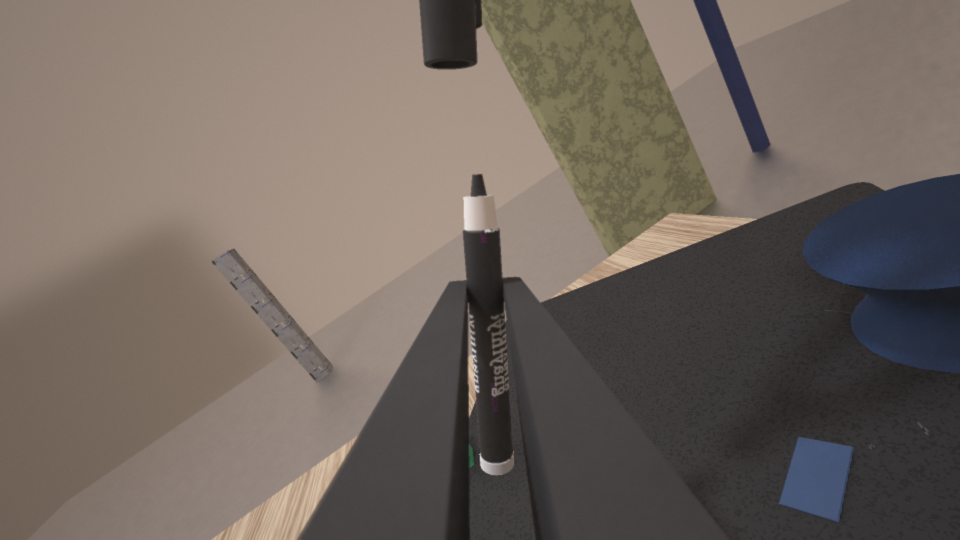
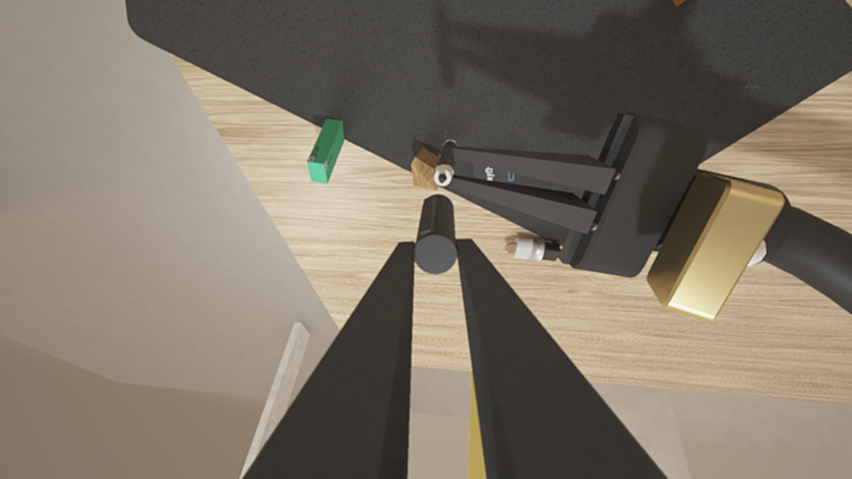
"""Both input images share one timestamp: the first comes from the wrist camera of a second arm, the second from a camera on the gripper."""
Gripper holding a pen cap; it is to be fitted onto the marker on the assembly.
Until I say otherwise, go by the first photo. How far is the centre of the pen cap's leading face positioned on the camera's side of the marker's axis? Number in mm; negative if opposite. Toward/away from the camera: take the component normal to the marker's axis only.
1

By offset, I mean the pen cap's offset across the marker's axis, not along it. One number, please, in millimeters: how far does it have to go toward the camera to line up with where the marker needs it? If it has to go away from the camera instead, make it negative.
-1 mm

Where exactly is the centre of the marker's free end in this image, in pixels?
[477, 174]

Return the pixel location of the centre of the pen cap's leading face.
[450, 64]

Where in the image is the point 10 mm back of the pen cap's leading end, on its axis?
[448, 23]

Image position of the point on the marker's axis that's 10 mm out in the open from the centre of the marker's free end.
[474, 138]

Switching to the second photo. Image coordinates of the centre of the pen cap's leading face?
[437, 209]

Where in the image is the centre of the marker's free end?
[441, 180]

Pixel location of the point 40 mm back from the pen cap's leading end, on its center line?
[435, 245]

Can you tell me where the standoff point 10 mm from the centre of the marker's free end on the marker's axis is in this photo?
[440, 186]

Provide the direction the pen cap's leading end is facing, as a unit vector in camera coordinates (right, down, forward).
[0.05, -0.40, 0.92]

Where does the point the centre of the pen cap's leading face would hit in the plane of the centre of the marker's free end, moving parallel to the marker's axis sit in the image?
[442, 190]

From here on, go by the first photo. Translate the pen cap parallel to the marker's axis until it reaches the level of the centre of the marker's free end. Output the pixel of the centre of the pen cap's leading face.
[459, 175]
